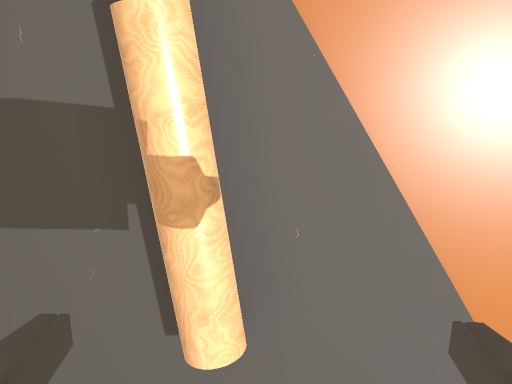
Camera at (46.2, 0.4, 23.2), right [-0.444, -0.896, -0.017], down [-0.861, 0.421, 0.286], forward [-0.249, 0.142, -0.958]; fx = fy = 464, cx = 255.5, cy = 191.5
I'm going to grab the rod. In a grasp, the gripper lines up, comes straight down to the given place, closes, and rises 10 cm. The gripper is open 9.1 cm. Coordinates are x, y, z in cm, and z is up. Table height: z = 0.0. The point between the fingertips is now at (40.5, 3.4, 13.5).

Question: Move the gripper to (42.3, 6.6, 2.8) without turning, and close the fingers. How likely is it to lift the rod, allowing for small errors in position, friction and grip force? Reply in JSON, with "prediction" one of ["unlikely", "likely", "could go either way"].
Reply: {"prediction": "unlikely"}

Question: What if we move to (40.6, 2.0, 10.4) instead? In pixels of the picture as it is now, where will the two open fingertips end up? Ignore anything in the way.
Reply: (148, 252) and (451, 257)

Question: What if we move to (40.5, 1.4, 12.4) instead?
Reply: (153, 275) and (506, 281)

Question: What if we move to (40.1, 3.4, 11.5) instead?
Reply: (108, 300) and (427, 306)
